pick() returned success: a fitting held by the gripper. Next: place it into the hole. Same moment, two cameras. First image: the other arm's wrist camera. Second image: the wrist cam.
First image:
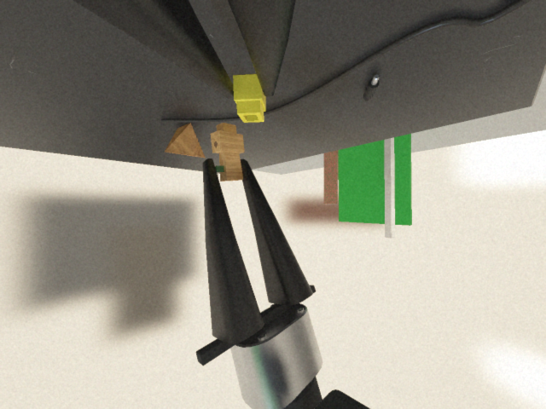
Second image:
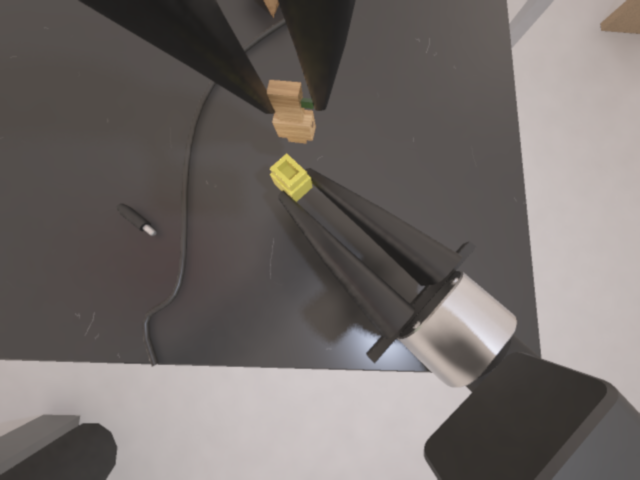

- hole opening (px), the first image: (251, 118)
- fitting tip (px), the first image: (226, 125)
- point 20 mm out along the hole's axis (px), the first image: (252, 147)
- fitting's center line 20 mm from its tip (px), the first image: (229, 151)
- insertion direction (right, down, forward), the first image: [-0.01, -0.99, -0.11]
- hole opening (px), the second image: (287, 169)
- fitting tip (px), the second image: (298, 137)
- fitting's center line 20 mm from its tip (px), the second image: (292, 118)
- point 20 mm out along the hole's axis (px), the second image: (281, 152)
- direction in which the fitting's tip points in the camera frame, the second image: [0.10, 0.18, 0.98]
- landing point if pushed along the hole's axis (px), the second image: (298, 138)
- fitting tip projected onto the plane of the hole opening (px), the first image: (226, 124)
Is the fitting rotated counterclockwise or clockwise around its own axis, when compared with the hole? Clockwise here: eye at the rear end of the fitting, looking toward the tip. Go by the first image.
counterclockwise
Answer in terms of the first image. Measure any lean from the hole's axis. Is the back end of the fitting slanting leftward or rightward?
It slants rightward.
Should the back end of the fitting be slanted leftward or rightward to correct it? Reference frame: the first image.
It should be slanted leftward.
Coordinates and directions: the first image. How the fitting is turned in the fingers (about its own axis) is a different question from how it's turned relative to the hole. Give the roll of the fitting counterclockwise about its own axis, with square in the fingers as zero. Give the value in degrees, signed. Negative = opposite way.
-10
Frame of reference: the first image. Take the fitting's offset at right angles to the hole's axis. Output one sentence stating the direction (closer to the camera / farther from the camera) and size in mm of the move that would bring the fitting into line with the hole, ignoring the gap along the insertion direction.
Move it 17.3 mm closer to the camera.
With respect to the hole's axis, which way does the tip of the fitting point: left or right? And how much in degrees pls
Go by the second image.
4° right
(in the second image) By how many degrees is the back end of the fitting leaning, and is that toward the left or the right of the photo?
4°, toward the left.
